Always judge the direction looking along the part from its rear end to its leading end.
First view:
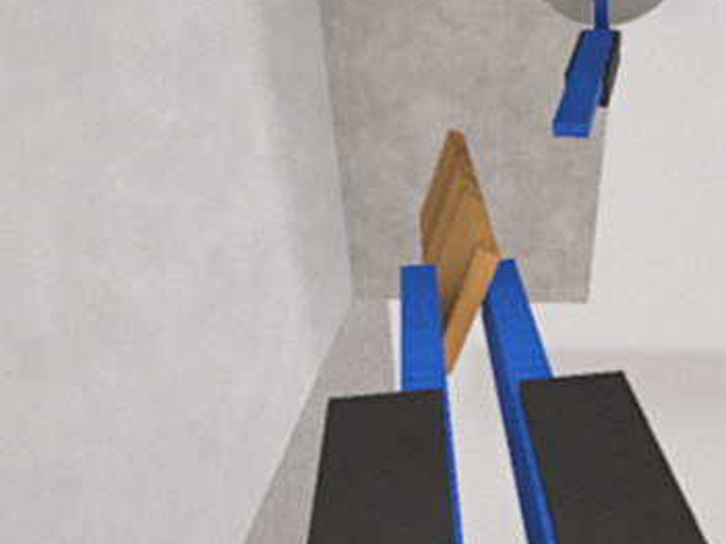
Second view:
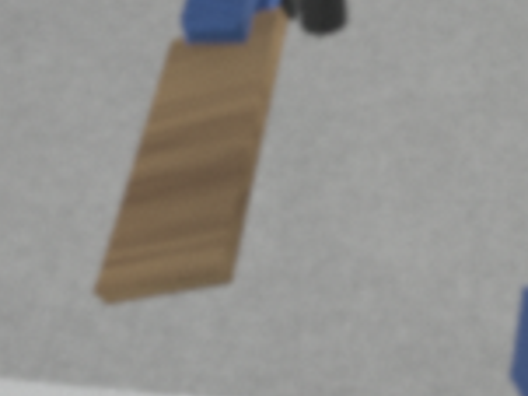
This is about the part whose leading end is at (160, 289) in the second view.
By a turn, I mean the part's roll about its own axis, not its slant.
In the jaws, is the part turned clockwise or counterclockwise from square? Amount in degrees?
Clockwise, 19.6°
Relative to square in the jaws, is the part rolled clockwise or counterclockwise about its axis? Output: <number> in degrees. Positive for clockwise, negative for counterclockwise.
19.6
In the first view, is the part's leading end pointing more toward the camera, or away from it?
Away
